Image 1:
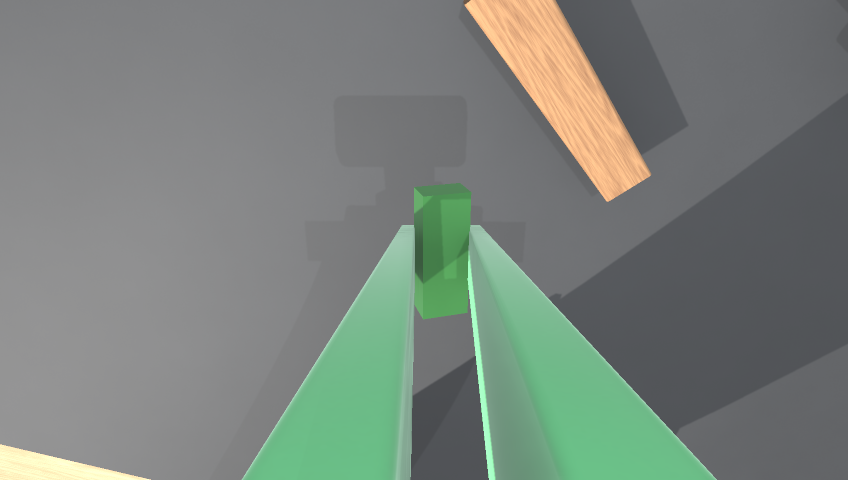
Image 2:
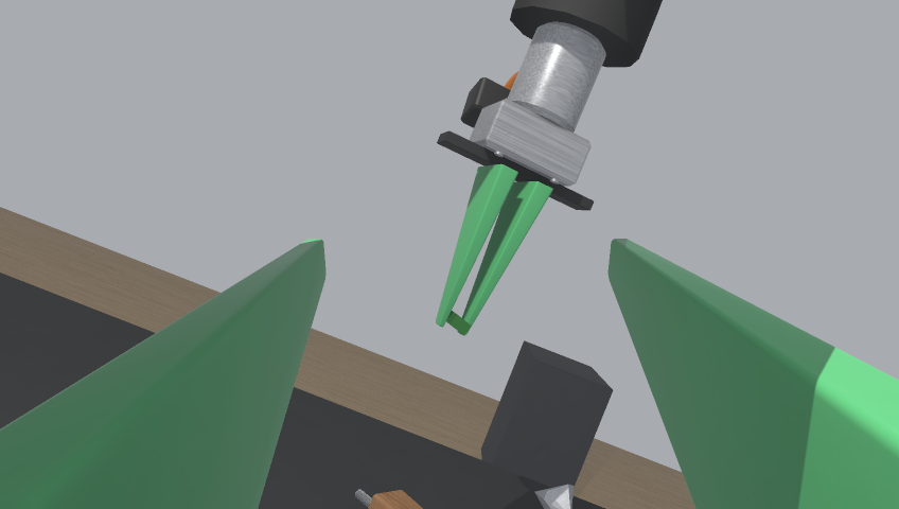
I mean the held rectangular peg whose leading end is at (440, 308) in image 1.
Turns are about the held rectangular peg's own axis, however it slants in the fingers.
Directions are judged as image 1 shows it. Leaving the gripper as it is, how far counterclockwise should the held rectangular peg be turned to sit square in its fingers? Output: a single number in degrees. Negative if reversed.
-17
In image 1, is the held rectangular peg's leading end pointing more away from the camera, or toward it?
away
